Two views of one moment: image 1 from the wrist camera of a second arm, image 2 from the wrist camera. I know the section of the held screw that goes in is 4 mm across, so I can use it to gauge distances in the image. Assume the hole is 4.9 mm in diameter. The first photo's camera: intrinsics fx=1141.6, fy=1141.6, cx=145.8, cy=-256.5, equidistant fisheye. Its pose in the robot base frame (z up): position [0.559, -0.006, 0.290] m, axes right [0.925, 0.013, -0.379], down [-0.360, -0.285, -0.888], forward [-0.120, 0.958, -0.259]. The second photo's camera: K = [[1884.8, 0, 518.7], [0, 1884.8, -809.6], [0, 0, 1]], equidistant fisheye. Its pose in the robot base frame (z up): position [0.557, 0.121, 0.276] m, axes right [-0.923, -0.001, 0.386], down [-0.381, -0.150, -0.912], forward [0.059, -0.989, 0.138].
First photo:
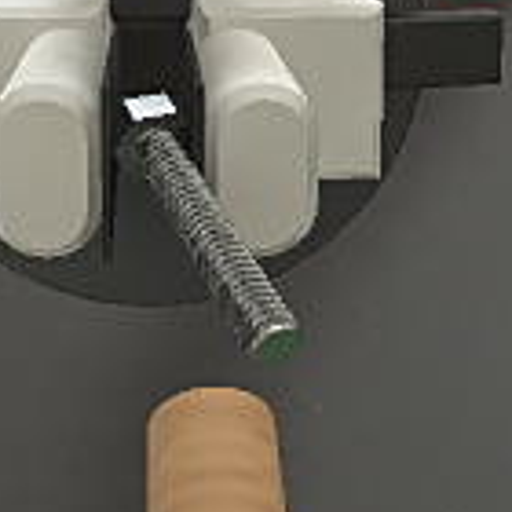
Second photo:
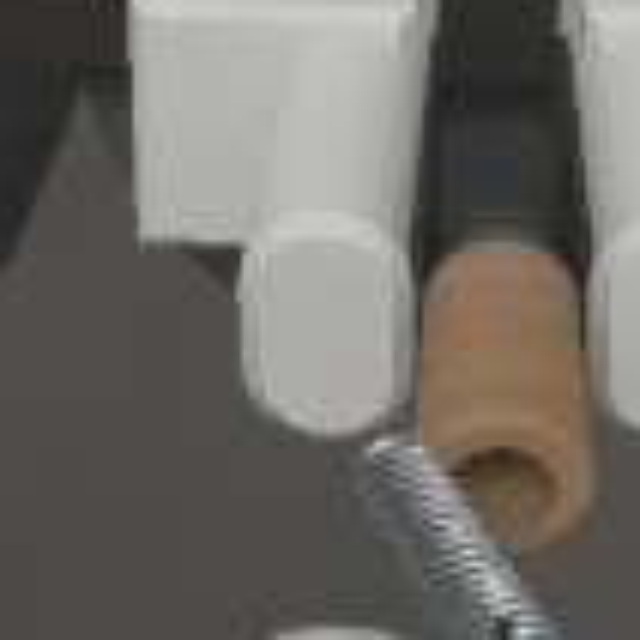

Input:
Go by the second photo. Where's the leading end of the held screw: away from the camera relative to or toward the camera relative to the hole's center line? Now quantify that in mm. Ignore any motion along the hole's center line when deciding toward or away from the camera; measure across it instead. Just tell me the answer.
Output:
toward, 3.3 mm
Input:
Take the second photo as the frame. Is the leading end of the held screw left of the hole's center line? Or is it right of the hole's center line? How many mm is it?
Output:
left, 4.6 mm
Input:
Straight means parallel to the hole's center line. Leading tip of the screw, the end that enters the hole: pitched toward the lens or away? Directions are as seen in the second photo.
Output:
Away
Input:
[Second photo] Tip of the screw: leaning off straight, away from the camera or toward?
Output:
Away
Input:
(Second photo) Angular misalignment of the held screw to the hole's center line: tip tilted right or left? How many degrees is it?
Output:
left, 18°
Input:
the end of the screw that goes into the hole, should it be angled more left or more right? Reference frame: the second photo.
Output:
right
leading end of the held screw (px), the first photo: (277, 348)
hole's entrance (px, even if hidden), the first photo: (211, 424)
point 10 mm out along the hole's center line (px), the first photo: (204, 325)
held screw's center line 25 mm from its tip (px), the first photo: (155, 146)
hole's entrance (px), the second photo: (502, 490)
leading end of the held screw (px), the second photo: (395, 471)
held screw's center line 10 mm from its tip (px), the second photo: (468, 592)
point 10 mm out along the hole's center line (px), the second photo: (503, 618)
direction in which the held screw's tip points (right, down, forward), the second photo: [-0.33, 0.13, 0.94]
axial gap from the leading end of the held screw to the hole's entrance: 3.7 mm
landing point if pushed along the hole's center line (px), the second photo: (399, 427)
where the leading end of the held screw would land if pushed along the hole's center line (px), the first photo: (283, 386)
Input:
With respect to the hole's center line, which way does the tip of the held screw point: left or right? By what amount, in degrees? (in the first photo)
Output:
right, 18°
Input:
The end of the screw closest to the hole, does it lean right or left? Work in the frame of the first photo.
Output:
It leans right.
